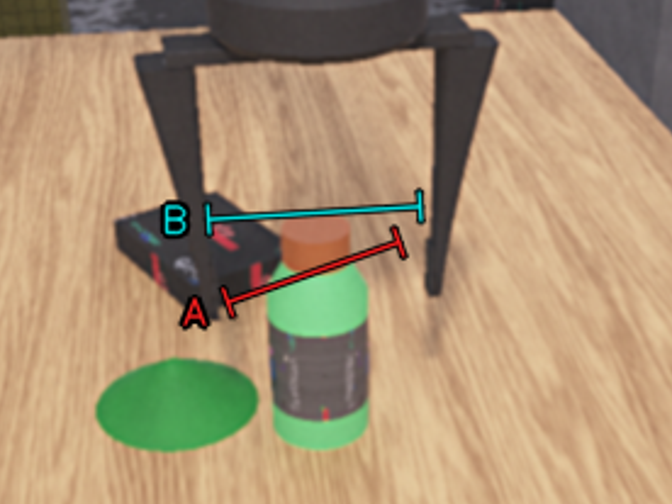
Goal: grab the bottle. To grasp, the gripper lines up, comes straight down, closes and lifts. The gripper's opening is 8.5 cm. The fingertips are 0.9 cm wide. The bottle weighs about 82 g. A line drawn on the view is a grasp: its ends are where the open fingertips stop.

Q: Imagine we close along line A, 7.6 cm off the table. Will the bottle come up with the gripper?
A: Yes
